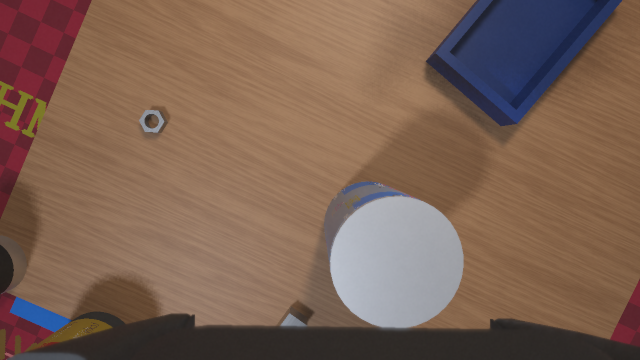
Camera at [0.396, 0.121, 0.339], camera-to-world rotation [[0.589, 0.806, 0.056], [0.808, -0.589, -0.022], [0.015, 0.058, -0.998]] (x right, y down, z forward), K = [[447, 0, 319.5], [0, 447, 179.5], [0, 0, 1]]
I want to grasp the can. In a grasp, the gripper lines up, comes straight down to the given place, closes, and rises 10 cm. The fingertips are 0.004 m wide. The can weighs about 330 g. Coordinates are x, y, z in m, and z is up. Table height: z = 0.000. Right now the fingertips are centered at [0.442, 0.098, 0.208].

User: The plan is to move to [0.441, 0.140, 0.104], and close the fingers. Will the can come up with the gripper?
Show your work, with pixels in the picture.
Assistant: Open fingertips: [309, 199] and [475, 202]
Their height above the table: 0.104 m
Way in: clear.
The fingers overlap it by 0.018 m from their tips.
They meet a corner or a slope.
That's too steep for friction to hold.
Answer: No

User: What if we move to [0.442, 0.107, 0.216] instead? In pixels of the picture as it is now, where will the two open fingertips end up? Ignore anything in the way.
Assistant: [211, 314] and [525, 319]

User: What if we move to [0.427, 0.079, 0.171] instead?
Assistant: [155, 282] and [387, 285]
